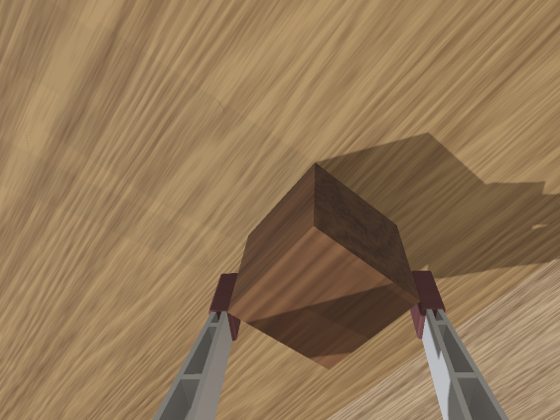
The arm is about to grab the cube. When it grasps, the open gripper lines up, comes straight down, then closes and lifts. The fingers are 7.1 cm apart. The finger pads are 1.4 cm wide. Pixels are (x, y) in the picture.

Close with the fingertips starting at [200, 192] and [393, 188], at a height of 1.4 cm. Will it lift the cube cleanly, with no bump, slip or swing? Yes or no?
No
